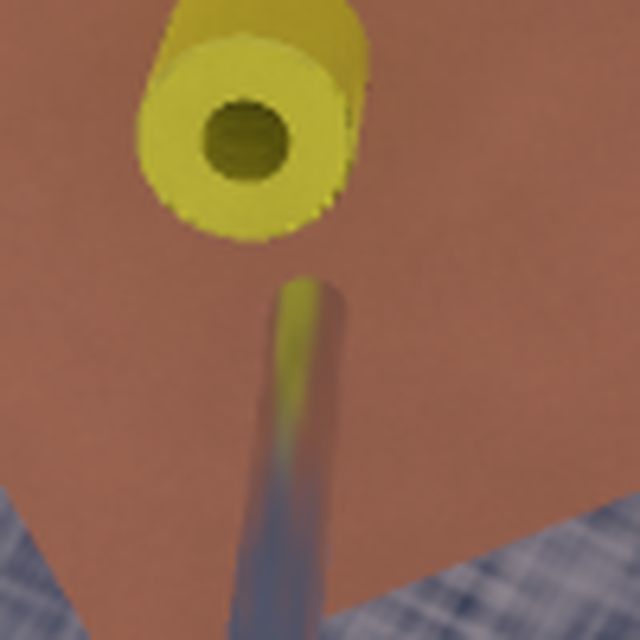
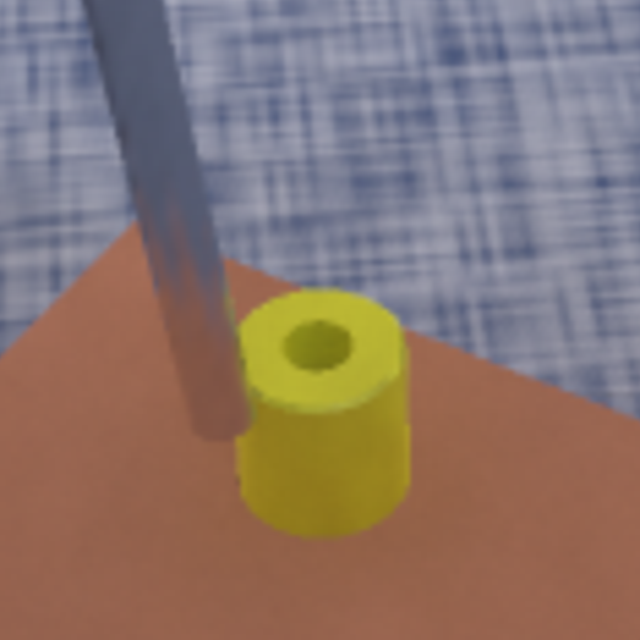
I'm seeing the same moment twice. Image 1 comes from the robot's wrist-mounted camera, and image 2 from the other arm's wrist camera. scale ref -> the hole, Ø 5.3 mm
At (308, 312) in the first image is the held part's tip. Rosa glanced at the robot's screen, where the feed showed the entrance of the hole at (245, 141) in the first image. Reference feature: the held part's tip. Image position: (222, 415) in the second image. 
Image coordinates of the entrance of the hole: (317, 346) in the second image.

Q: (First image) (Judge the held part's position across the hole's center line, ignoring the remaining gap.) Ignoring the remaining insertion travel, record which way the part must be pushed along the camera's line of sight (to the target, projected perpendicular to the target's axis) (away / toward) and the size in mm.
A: Toward, 9.3 mm
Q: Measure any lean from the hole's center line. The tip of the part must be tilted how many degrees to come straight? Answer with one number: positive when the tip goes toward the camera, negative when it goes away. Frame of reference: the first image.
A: -6.5°
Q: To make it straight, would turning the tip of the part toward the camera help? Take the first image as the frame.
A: No
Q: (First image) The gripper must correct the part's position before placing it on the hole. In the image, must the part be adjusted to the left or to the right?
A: To the left
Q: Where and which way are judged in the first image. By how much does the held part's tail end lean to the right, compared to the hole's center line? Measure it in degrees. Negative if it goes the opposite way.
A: 2.3
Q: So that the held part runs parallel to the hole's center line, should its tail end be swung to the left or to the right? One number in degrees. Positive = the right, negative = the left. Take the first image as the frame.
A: -2.3
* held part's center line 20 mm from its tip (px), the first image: (288, 507)
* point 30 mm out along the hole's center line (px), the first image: (190, 365)
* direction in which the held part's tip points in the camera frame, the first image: [-0.01, -0.45, 0.89]
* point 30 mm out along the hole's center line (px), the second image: (298, 20)
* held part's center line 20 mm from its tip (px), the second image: (175, 219)
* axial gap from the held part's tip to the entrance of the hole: 1.8 mm
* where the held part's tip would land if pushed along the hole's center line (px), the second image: (224, 433)
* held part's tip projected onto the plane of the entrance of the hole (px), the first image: (310, 299)
